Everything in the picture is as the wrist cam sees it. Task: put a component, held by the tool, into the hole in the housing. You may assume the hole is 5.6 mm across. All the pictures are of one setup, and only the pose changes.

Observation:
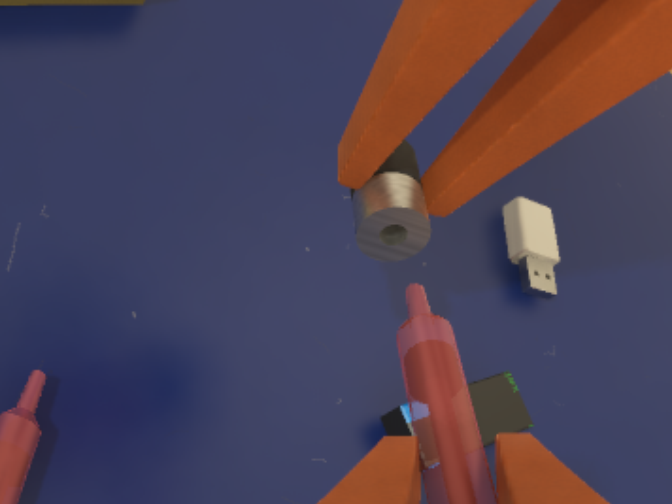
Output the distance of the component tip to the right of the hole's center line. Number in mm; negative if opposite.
2.1
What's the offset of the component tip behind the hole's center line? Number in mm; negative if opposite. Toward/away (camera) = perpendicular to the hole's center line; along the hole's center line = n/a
-2.7

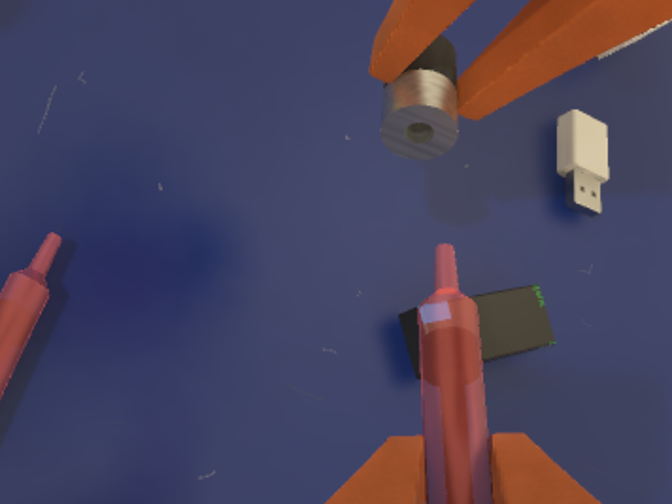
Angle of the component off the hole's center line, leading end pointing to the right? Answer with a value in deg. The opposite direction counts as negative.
-2
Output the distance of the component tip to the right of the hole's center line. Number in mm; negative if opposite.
4.4

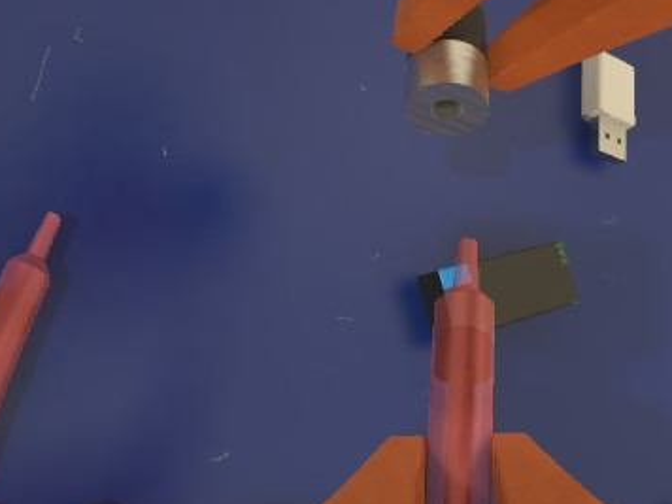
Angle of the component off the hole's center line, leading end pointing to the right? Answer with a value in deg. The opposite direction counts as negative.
3
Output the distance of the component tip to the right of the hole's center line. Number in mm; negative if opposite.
3.2
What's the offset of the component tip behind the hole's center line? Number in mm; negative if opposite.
7.0

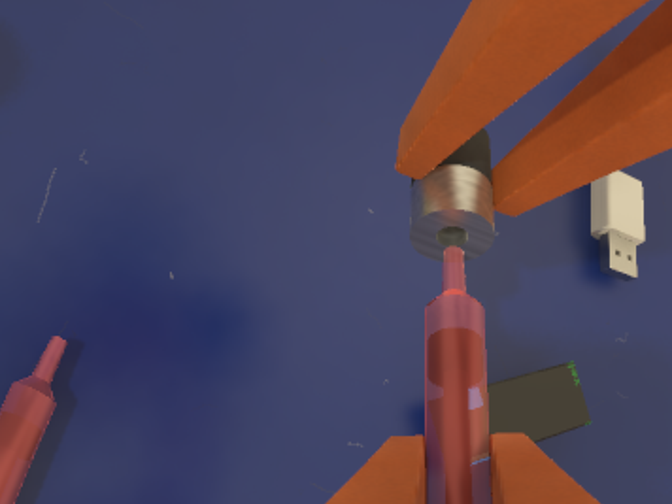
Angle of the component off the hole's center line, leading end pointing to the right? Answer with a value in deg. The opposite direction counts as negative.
0
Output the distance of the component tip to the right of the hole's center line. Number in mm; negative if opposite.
0.1
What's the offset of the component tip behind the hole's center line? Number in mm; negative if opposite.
-0.4

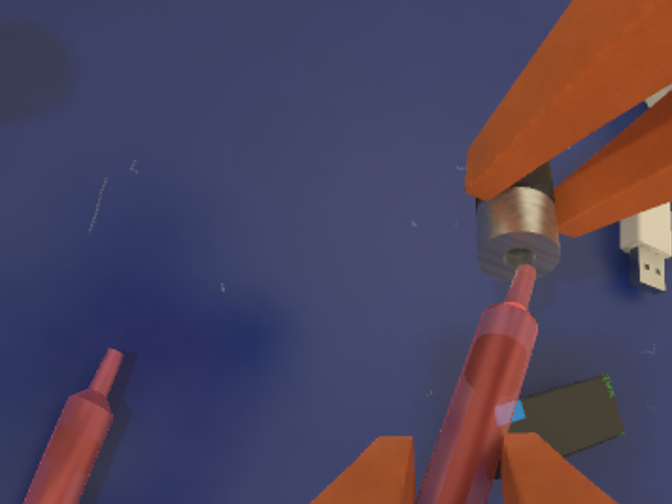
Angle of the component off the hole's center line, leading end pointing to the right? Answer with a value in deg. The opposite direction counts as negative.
17
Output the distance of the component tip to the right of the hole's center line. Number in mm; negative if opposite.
1.2
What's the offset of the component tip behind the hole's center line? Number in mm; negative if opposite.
-1.5

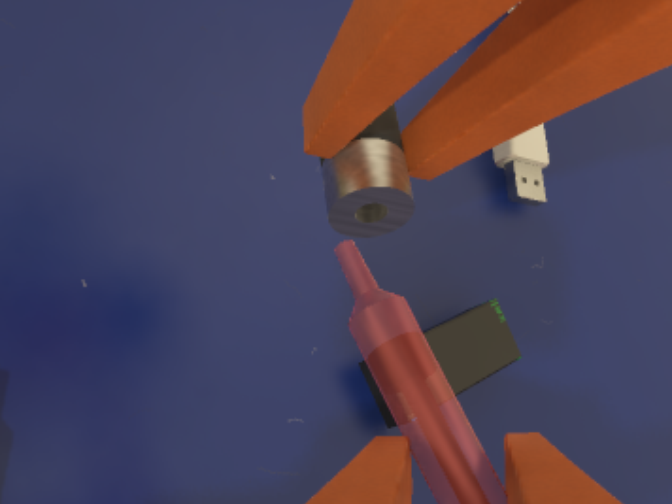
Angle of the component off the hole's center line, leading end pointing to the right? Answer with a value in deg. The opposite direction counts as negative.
-16
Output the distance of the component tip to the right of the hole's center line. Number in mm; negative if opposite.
-5.3
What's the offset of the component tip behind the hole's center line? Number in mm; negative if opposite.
-5.5

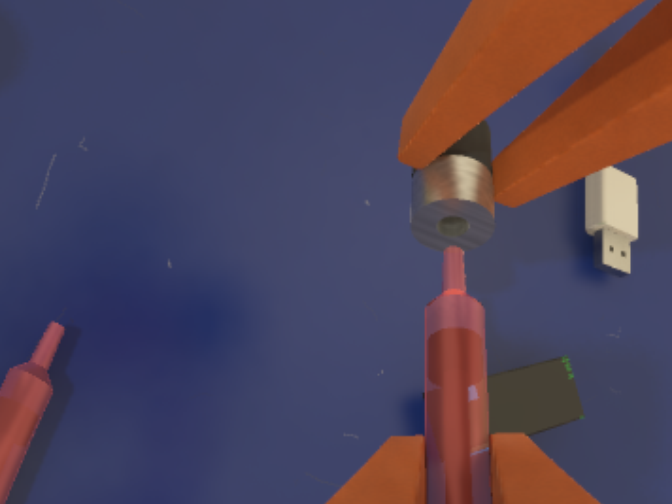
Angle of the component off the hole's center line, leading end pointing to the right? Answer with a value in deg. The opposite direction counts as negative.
0
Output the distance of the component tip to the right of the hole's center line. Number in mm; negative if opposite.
0.0
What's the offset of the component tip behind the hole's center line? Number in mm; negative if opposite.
0.0

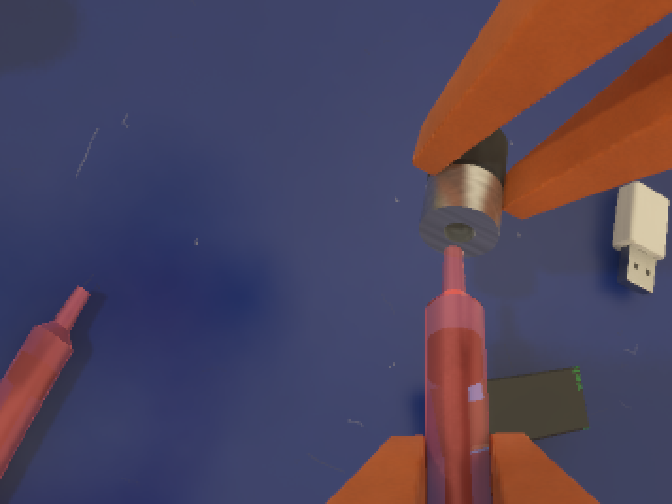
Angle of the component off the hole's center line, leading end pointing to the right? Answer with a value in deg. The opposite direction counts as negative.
-7
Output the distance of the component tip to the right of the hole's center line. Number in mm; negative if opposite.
-0.6
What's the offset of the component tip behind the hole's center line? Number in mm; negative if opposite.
-5.5
